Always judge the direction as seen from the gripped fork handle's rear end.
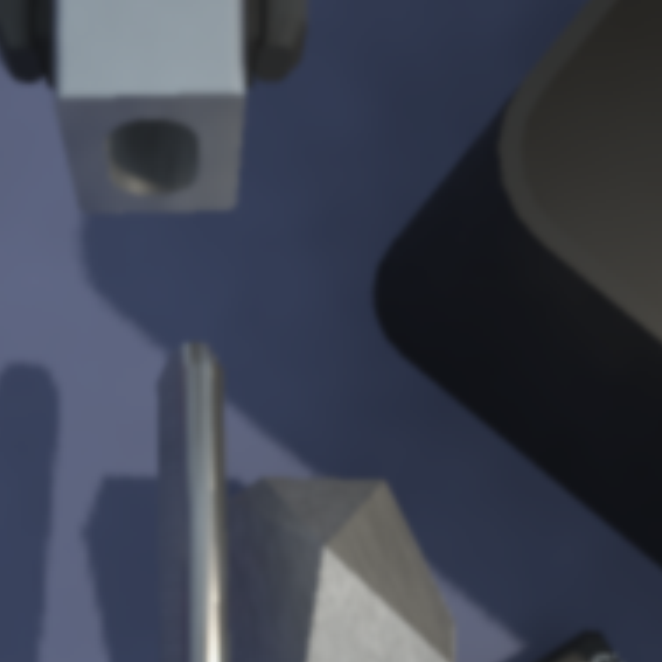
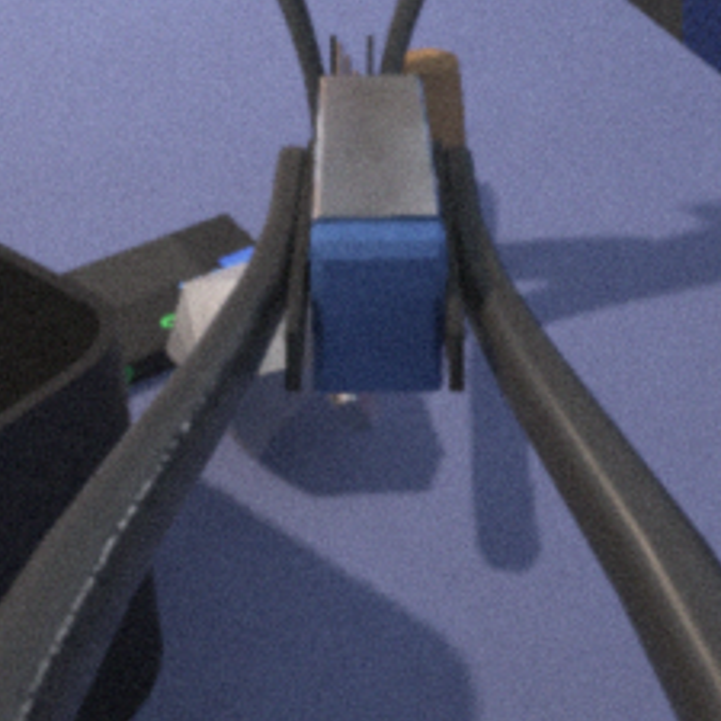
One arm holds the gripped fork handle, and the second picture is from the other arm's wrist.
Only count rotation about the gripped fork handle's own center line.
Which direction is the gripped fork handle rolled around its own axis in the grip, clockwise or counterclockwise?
Clockwise
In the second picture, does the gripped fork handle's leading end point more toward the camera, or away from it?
Toward
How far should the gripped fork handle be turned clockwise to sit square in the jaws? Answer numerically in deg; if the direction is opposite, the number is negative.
-28
